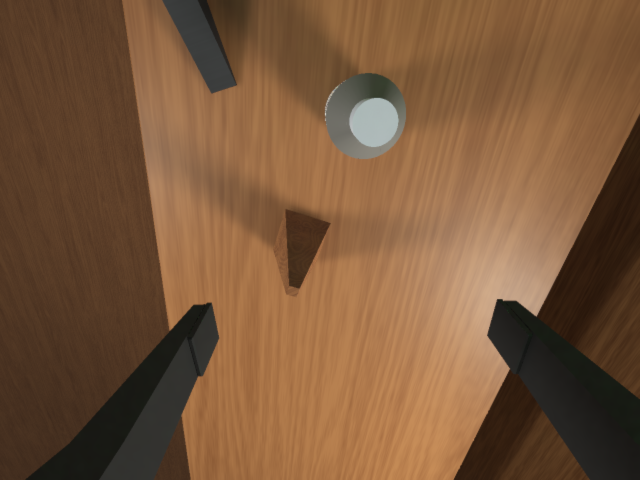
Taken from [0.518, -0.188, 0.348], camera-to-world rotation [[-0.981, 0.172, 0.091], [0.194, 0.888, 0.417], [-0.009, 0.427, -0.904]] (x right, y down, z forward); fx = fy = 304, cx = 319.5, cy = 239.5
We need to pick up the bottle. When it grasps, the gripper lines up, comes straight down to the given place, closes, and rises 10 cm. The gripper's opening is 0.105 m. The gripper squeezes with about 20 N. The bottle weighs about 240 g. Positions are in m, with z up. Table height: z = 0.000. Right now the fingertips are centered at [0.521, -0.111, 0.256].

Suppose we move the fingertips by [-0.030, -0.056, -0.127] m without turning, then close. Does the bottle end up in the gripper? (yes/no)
yes
